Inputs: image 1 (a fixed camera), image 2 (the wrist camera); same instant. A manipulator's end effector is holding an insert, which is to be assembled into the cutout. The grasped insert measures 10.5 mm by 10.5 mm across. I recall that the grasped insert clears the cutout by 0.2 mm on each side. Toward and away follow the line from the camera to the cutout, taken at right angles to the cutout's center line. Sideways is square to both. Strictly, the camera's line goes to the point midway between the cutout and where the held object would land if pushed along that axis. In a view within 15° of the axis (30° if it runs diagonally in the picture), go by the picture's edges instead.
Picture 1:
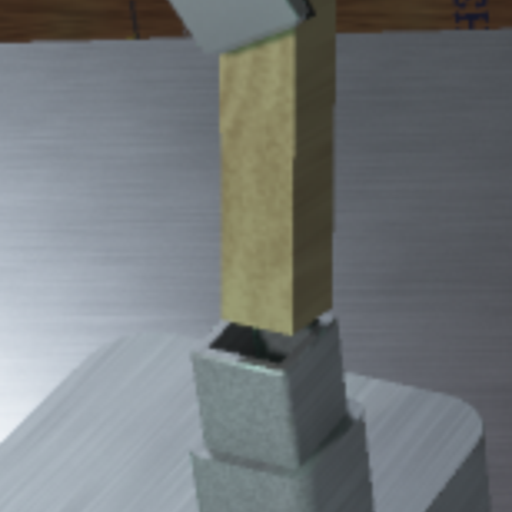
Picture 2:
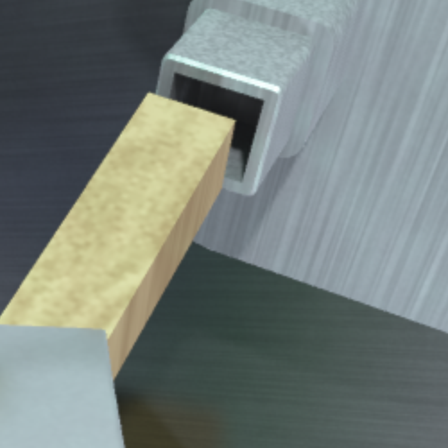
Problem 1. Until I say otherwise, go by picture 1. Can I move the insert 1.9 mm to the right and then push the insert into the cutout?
No. That move goes the wrong way. Swing the insert's back end 7° to the left and 10° nearer to the camera, pivoting on its leading end. Shift the insert 1.9 mm to the left. Then push it straight in.
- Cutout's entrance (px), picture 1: (264, 333)
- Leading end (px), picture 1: (276, 313)
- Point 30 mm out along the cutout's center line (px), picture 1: (237, 130)
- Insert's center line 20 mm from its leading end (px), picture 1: (277, 166)
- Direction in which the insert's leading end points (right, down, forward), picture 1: [-0.03, 0.94, 0.33]
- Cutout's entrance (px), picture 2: (208, 128)
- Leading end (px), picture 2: (185, 141)
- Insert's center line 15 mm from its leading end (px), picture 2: (134, 226)
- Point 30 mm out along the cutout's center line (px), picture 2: (111, 258)
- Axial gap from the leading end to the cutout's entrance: 2.8 mm
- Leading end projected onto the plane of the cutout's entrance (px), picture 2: (193, 131)
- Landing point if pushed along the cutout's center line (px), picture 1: (279, 331)
